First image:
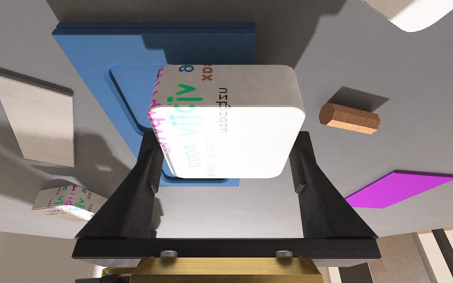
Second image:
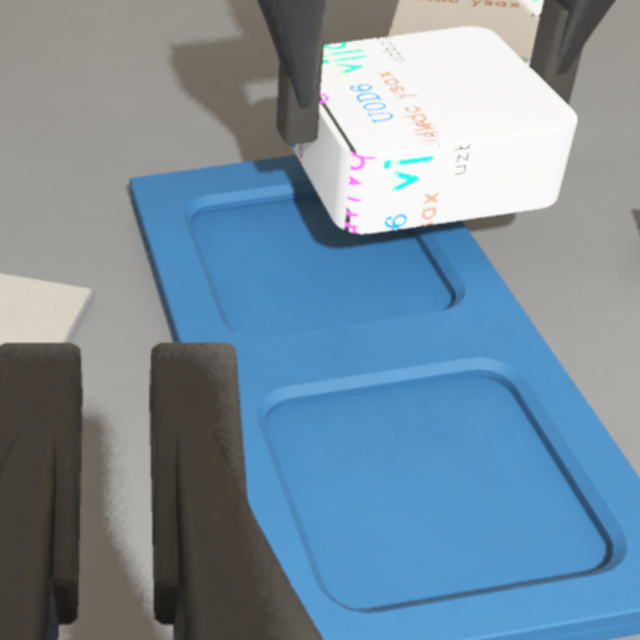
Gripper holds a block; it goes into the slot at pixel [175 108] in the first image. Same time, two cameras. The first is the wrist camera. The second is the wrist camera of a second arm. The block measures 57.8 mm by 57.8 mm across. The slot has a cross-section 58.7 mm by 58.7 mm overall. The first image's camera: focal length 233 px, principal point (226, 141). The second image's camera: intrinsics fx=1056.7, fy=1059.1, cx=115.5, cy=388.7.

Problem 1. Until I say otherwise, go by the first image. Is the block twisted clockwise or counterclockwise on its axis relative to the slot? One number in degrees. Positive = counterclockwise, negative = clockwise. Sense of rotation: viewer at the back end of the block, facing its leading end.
0
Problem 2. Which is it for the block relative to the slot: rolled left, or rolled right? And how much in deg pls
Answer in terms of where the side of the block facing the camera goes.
0 degrees
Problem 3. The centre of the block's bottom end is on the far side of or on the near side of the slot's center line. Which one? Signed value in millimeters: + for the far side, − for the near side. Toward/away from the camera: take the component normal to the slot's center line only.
-17.2
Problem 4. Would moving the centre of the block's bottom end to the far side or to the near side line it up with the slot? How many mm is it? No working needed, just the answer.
17.2 mm to the far side
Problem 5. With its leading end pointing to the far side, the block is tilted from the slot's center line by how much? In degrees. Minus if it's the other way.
+1
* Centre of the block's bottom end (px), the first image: (226, 112)
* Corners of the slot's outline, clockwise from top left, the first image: (102, 67), (226, 67), (226, 136), (140, 136)
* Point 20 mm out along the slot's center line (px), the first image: (171, 137)
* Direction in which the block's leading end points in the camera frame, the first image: [0.00, -0.83, 0.56]
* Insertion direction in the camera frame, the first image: [0.00, -0.84, 0.54]
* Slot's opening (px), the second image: (317, 248)
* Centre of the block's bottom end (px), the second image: (413, 162)
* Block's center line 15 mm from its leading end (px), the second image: (420, 111)
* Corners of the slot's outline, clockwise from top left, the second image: (185, 202), (386, 174), (467, 301), (235, 336)
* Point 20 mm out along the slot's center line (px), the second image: (323, 184)
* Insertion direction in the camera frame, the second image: [0.06, 0.72, 0.70]
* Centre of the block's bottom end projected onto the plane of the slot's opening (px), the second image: (406, 206)
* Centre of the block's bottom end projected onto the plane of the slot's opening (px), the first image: (226, 92)
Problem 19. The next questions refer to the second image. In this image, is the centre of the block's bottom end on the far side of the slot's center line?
Yes
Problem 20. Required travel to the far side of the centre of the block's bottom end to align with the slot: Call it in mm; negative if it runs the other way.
-23.2
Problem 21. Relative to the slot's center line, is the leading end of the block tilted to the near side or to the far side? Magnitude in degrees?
1 degree to the near side
